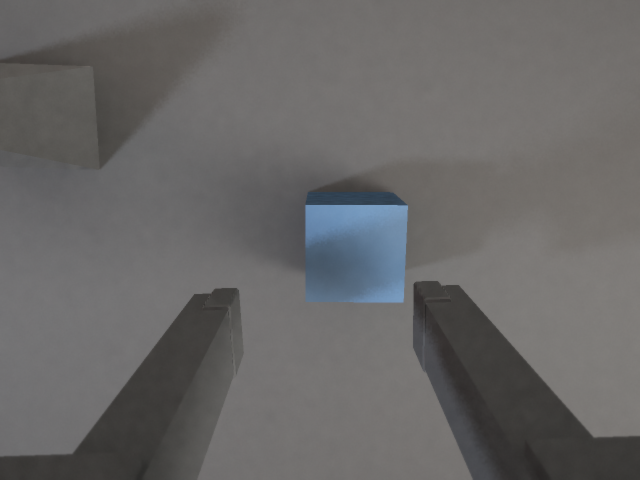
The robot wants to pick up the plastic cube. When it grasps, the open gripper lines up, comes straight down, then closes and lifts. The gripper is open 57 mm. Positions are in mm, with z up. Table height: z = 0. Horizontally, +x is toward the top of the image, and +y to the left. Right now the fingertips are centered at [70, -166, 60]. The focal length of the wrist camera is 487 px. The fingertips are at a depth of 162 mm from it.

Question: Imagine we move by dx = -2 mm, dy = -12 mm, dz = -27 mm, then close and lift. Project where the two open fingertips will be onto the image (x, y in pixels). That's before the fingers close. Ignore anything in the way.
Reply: [283, 299] and [430, 294]

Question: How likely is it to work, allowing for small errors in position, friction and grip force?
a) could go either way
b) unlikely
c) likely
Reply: c

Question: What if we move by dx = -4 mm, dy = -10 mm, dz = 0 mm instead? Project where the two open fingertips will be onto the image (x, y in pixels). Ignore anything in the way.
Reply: [270, 332] and [441, 327]

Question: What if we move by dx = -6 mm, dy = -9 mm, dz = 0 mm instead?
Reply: [268, 338] and [438, 332]
